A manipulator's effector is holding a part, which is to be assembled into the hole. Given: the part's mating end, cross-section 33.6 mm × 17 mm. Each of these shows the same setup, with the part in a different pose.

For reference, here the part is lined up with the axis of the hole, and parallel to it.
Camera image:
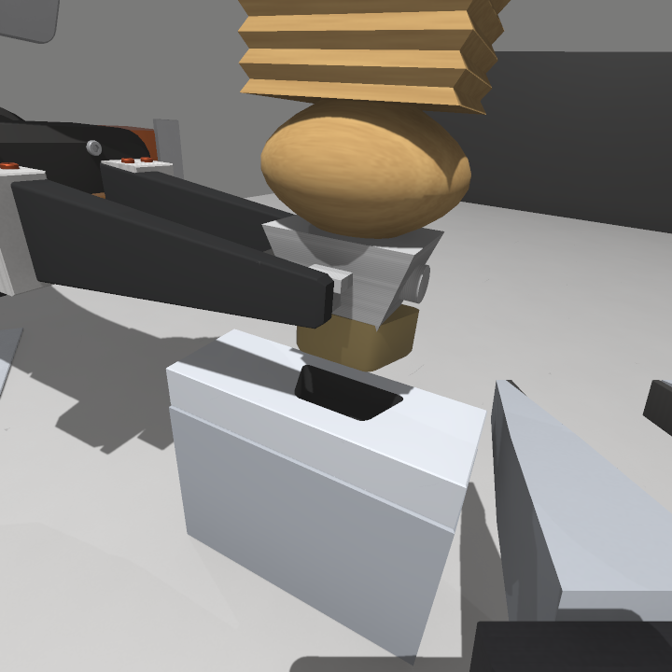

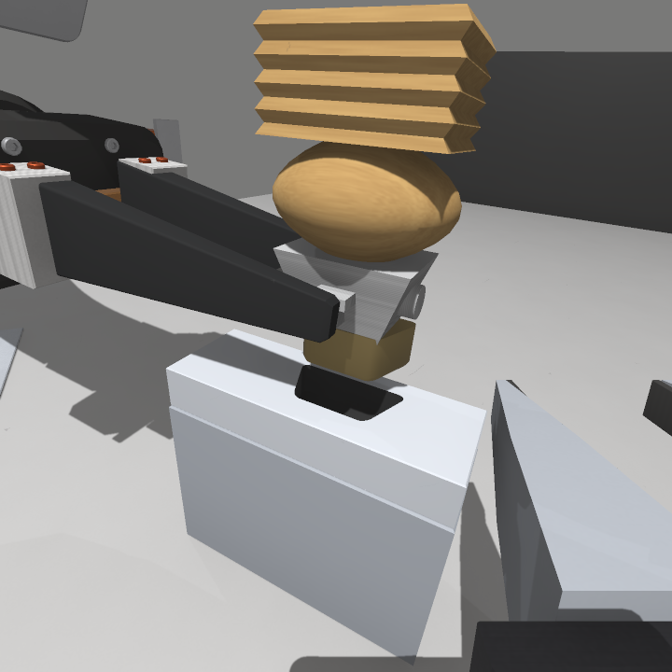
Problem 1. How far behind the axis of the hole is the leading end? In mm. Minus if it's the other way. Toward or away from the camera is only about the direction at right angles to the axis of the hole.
7
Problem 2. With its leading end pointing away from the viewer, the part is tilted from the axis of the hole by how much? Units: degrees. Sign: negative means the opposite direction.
0
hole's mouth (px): [340, 393]
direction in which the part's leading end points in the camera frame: [-0.07, 0.88, 0.46]
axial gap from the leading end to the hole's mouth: 8 mm

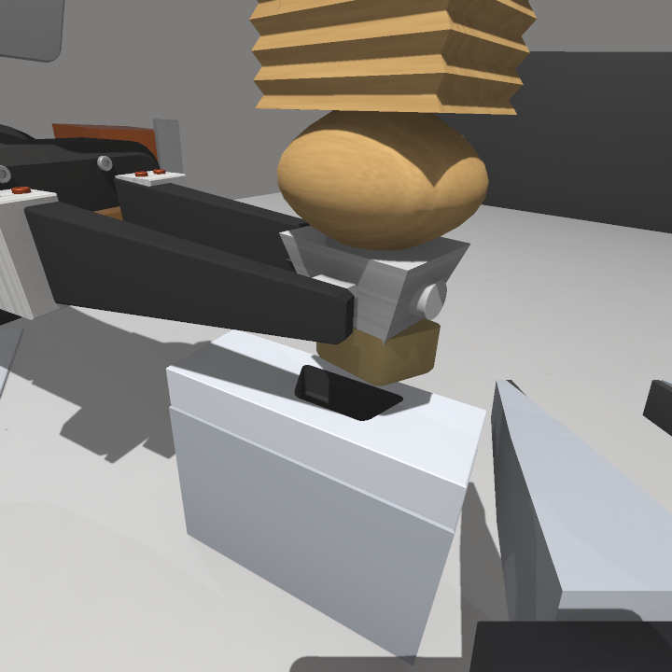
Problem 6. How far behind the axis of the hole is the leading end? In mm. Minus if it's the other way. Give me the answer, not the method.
-2
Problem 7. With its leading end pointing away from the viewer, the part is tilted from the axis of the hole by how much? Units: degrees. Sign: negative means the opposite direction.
1
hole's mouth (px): [340, 393]
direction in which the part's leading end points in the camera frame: [-0.02, 0.88, 0.48]
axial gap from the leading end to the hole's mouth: 14 mm

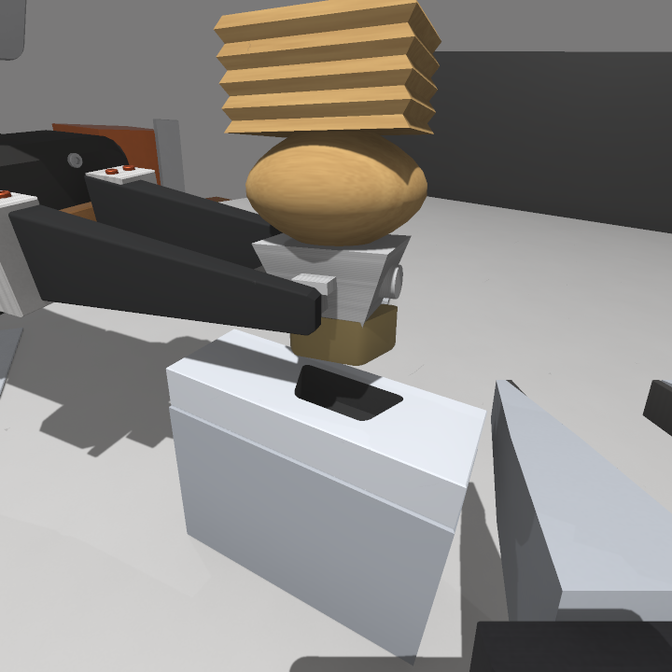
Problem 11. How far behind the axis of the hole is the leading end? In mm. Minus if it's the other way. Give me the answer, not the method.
10
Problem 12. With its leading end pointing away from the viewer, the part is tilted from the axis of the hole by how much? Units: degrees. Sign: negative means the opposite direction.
-4
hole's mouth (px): [340, 393]
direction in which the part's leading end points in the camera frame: [0.00, 0.92, 0.40]
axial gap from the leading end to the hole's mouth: 9 mm

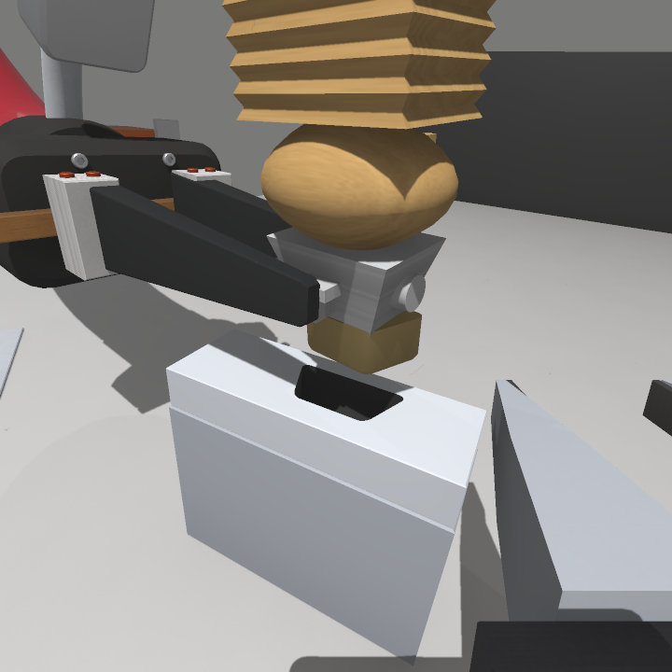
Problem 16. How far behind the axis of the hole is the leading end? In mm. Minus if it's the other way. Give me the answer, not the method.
5
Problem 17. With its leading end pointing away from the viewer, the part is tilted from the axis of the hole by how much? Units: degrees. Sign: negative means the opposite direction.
4
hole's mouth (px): [340, 393]
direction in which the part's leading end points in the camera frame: [0.02, 0.85, 0.52]
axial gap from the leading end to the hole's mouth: 12 mm

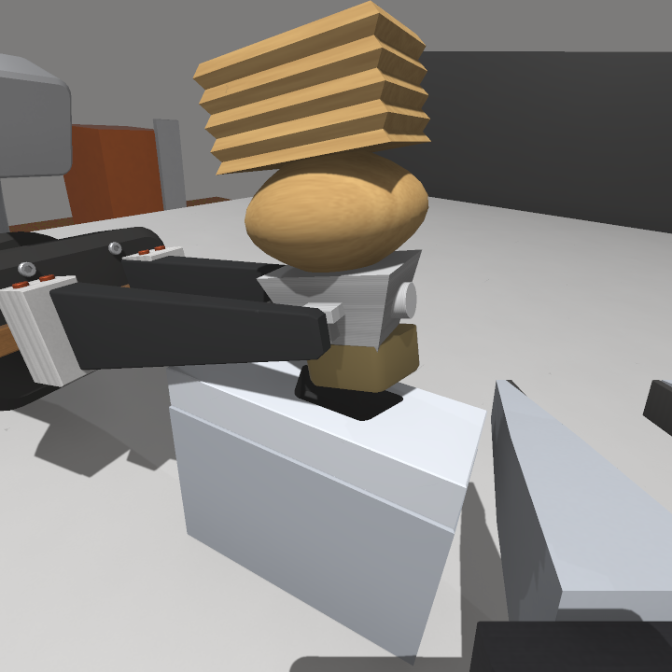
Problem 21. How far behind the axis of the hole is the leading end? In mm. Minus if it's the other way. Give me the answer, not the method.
2
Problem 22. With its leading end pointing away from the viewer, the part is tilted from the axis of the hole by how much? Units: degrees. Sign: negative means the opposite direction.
-5
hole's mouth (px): [340, 393]
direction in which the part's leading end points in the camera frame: [0.15, 0.92, 0.36]
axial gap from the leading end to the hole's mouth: 5 mm

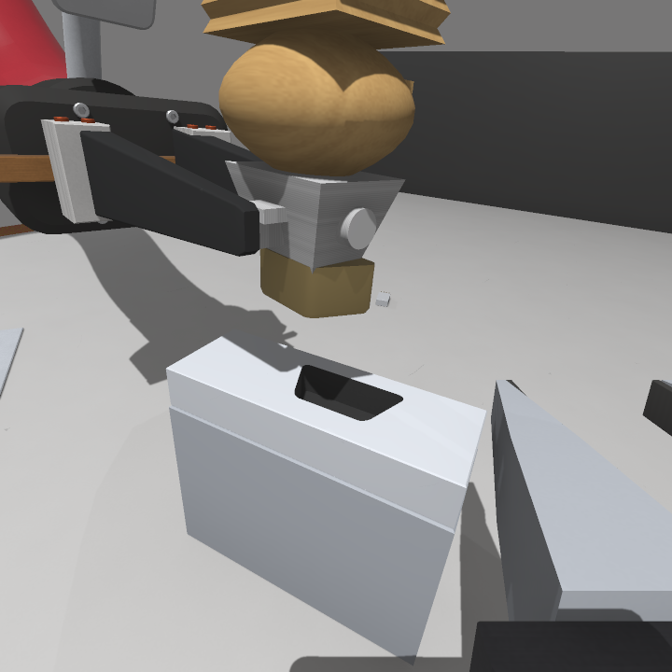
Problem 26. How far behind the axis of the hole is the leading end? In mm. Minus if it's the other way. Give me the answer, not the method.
6
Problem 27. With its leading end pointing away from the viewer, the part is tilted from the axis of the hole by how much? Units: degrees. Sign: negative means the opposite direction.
0
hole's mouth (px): [340, 393]
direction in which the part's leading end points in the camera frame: [-0.07, 0.88, 0.46]
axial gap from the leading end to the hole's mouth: 26 mm

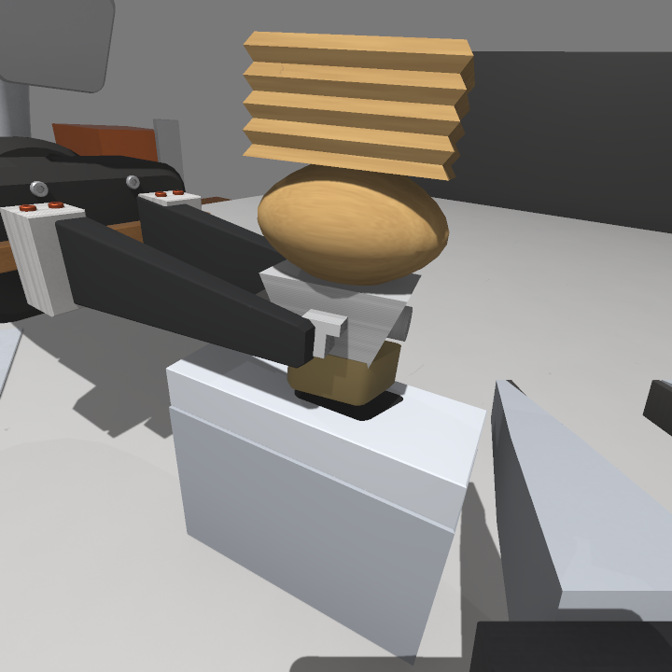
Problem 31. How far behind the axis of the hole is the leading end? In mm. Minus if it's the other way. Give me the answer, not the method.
1
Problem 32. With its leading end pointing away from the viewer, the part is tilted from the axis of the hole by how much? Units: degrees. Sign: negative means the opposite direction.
-3
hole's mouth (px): [340, 393]
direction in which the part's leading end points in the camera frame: [-0.10, 0.91, 0.41]
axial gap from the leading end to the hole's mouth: 2 mm
